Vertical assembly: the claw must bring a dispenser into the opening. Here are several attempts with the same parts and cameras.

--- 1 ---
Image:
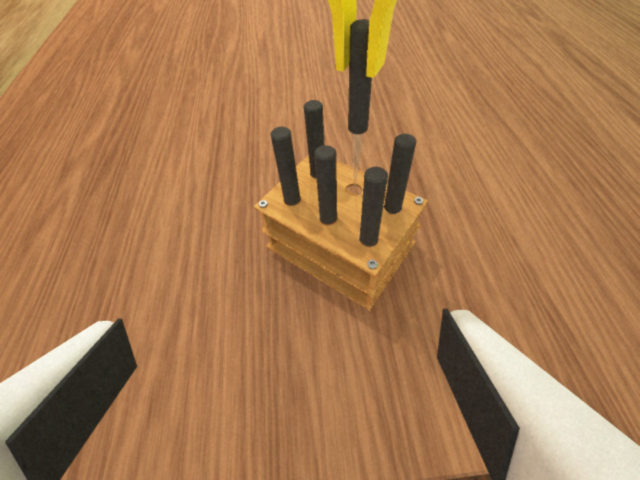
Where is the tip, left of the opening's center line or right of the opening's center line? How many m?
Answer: Right, 0.0011 m
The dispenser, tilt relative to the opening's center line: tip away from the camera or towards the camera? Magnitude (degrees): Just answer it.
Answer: 0.0 degrees
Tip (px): (355, 187)
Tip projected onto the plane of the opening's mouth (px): (355, 188)
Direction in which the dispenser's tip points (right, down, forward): [0.05, 0.58, 0.81]

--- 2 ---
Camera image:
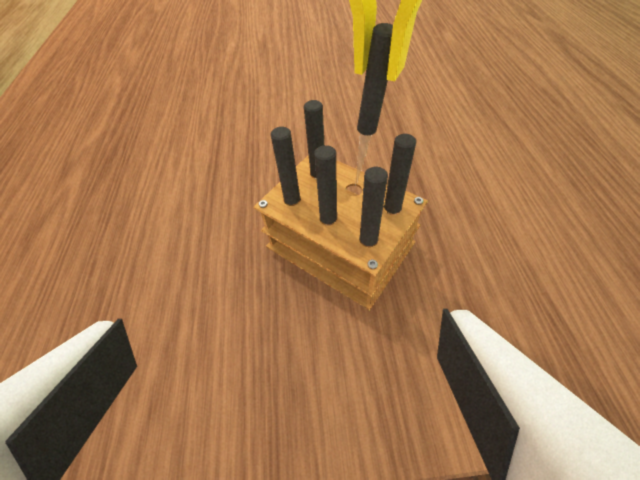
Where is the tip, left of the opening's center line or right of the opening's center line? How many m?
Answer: Right, 0.0016 m
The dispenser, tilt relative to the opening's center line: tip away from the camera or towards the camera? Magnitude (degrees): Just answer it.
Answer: Away, 2.2 degrees
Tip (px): (355, 185)
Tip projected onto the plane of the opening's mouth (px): (355, 186)
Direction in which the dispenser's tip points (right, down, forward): [-0.04, 0.54, 0.84]

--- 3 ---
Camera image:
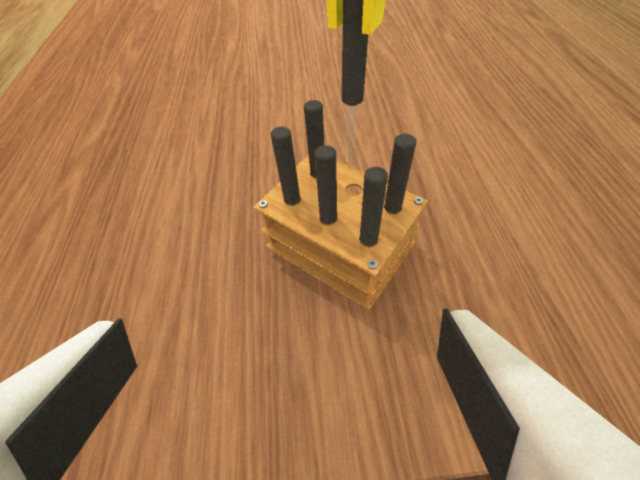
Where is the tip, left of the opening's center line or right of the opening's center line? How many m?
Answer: Left, 0.0038 m
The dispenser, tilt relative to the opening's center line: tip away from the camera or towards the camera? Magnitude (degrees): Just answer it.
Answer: 0.0 degrees
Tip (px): (349, 168)
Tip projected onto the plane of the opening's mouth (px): (348, 192)
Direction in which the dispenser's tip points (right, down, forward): [0.04, 0.58, 0.81]

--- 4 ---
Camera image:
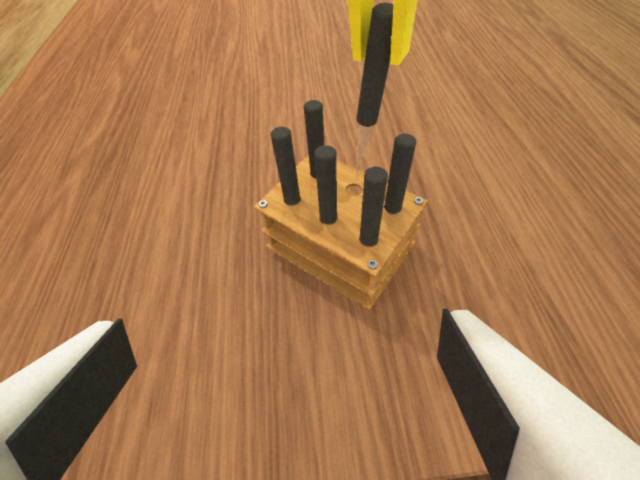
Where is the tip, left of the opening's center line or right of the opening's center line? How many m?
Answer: Right, 0.0015 m
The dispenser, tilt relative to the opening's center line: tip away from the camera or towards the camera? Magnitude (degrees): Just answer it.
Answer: Away, 4.1 degrees
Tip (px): (356, 179)
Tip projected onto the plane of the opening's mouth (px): (355, 191)
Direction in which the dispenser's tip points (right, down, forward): [-0.03, 0.51, 0.86]

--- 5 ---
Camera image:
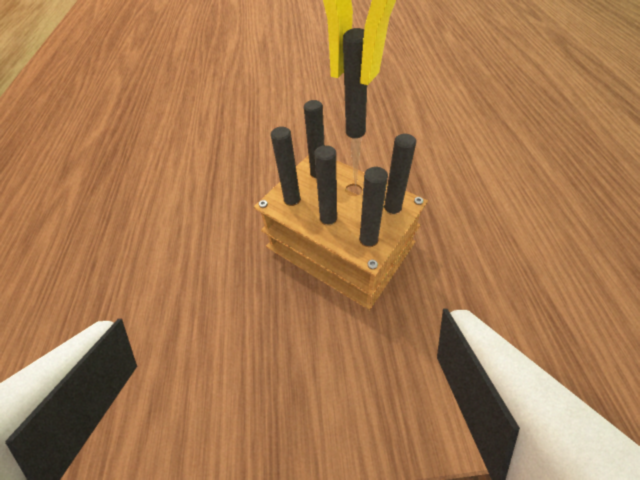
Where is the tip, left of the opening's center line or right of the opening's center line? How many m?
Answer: Right, 0.0014 m
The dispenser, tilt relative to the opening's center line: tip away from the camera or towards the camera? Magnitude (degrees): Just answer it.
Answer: Away, 4.3 degrees
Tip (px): (355, 186)
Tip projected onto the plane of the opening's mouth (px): (355, 186)
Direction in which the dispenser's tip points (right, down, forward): [0.09, 0.52, 0.85]

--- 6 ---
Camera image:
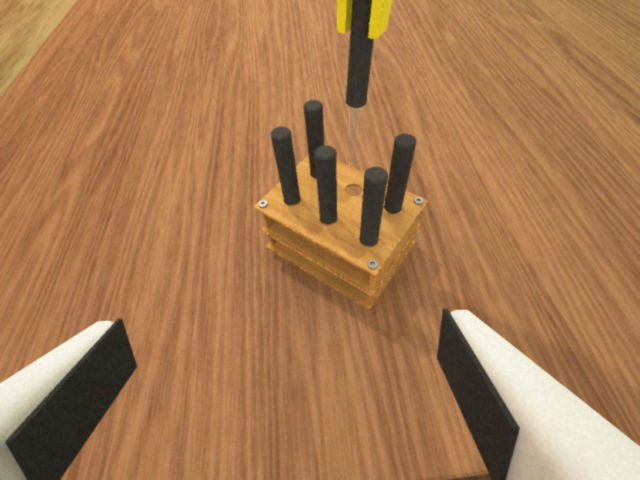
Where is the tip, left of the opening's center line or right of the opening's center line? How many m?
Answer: Left, 0.0036 m
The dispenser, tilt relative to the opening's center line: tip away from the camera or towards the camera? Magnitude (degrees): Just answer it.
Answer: Towards, 5.1 degrees
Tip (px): (349, 171)
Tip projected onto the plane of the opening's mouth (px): (349, 186)
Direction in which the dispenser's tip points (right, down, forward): [-0.01, 0.65, 0.76]

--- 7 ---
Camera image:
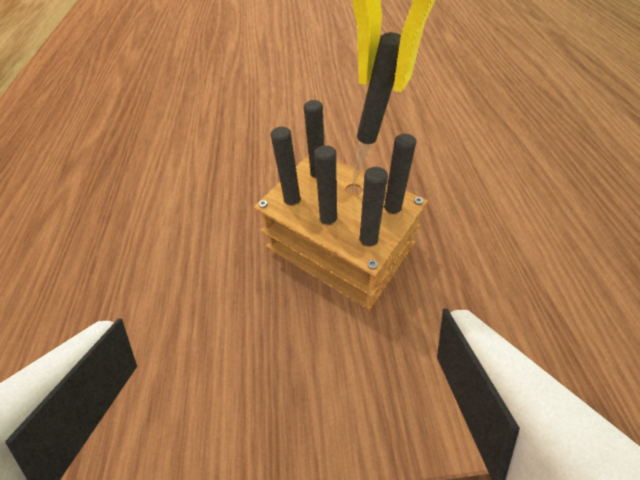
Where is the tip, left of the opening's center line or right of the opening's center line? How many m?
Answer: Left, 0.0014 m
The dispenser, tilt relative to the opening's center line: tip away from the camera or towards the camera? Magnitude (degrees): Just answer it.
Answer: Away, 3.8 degrees
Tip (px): (351, 191)
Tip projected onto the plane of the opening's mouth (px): (351, 192)
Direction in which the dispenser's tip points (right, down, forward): [-0.09, 0.51, 0.85]

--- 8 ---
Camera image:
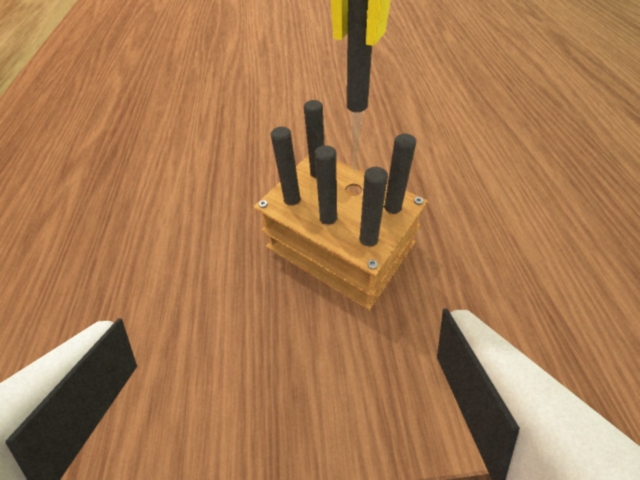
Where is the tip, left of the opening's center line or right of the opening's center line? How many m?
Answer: 0.0000 m
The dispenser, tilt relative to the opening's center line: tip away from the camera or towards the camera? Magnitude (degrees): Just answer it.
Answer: 0.0 degrees
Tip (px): (354, 172)
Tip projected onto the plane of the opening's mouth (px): (353, 189)
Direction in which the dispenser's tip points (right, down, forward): [0.05, 0.58, 0.81]
